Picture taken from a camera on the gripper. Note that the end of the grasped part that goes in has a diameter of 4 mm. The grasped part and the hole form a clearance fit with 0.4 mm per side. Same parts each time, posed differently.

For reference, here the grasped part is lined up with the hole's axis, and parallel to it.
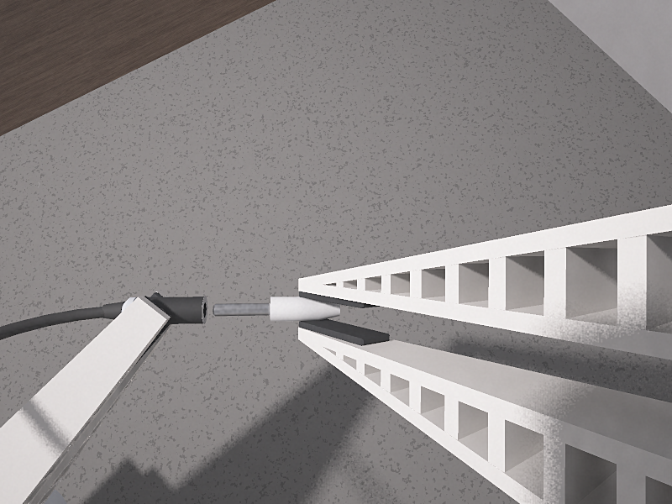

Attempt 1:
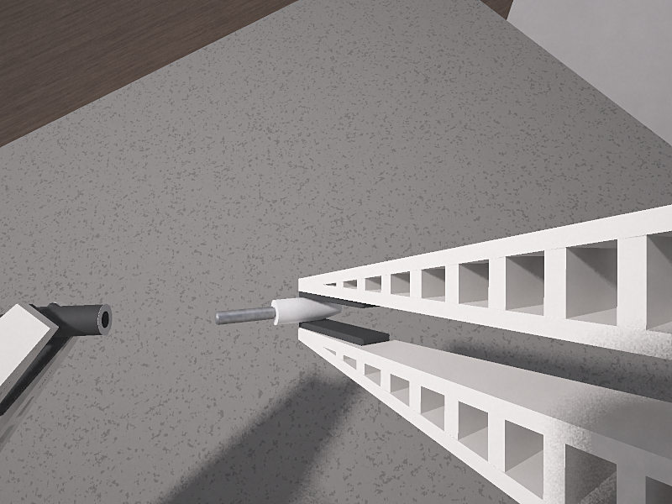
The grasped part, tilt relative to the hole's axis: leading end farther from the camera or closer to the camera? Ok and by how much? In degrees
closer, 19 degrees
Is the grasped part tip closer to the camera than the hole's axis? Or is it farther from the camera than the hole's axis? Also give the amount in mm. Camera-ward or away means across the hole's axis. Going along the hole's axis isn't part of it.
farther, 1.6 mm
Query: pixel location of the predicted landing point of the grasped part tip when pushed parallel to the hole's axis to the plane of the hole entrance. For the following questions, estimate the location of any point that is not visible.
[107, 323]
